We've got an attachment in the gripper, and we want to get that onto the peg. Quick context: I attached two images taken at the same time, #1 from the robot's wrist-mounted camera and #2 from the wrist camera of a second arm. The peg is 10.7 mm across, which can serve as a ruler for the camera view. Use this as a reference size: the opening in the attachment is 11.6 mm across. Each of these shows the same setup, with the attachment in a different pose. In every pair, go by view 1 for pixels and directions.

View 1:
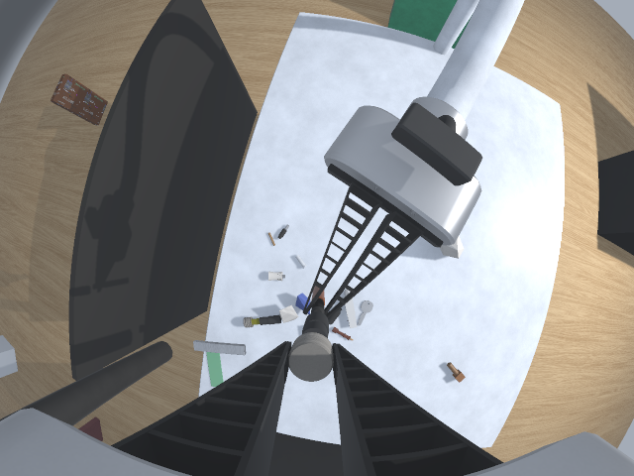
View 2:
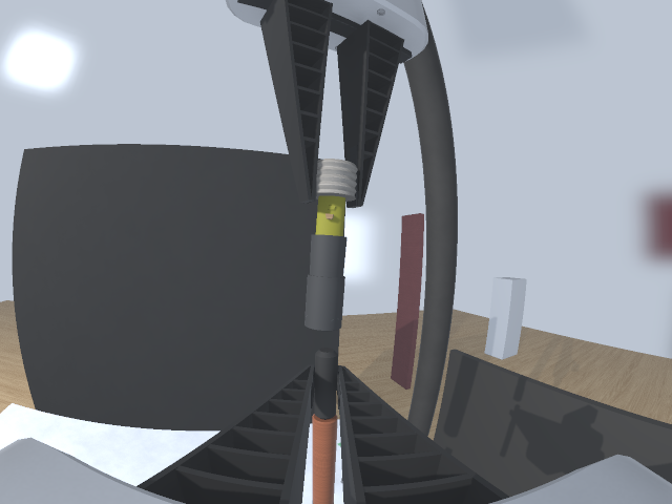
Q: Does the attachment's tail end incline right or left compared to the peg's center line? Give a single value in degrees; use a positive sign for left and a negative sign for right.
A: 2
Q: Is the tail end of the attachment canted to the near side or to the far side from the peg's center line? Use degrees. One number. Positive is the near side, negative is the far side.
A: 2
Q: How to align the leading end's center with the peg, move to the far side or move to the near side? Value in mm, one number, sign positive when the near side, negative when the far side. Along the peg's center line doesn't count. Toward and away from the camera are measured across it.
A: 4.5
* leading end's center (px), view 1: (316, 322)
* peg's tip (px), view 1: (317, 313)
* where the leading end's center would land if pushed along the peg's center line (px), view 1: (317, 319)

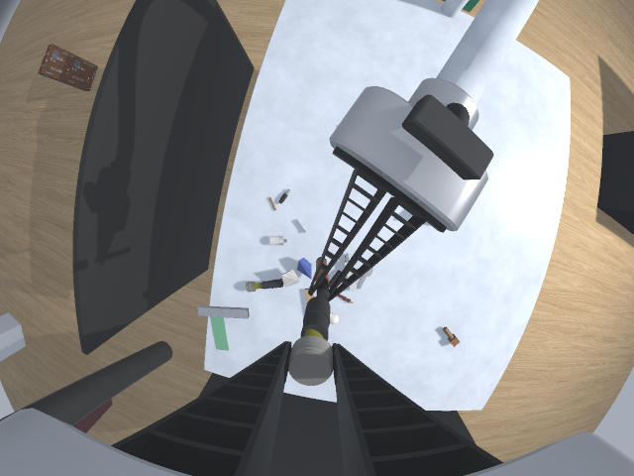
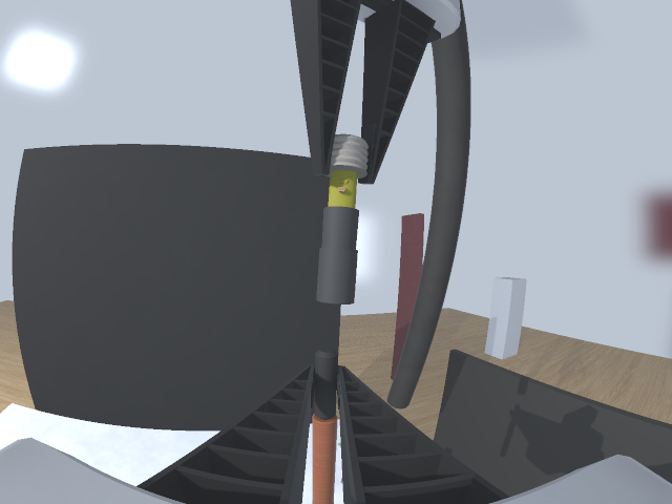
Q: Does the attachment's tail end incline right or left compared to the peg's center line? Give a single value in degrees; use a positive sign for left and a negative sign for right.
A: 3
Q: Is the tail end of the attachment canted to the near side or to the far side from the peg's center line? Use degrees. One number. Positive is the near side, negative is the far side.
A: 0
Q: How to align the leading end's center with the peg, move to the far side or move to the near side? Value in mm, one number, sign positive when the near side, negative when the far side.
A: -0.3
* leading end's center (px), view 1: (318, 307)
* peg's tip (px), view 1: (323, 296)
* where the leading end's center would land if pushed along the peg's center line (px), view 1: (318, 295)
